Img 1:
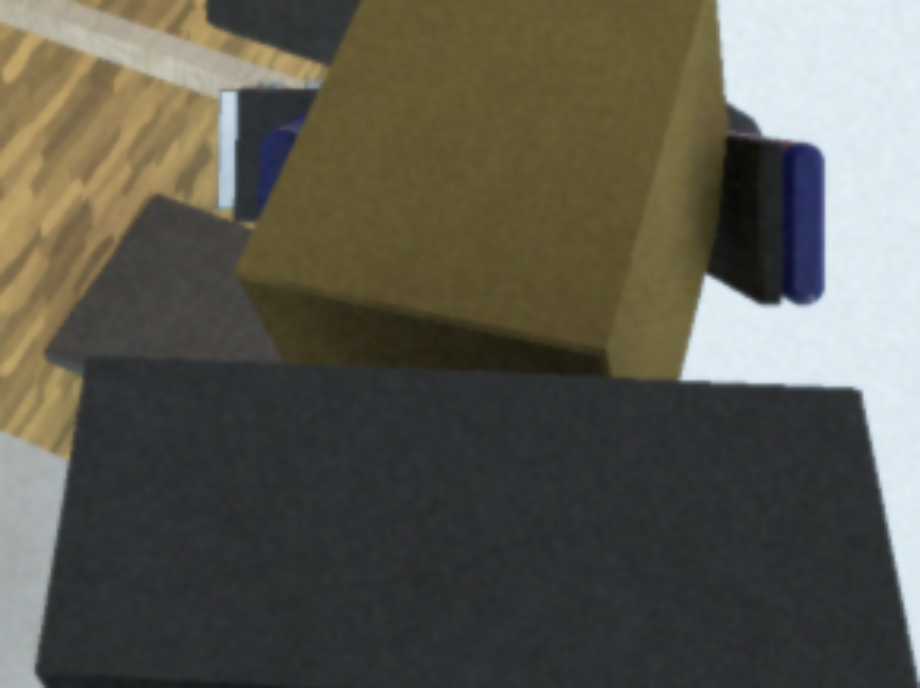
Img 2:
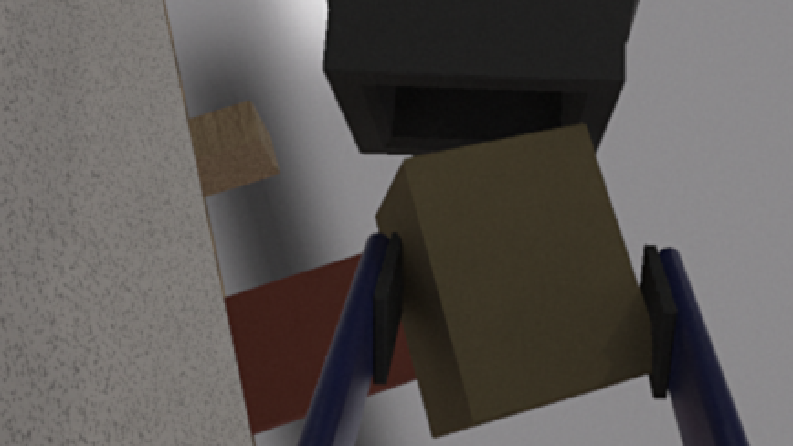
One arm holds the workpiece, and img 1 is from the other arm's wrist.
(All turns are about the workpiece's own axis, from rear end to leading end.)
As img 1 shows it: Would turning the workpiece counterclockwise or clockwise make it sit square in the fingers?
Clockwise
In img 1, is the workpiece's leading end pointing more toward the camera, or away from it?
Toward
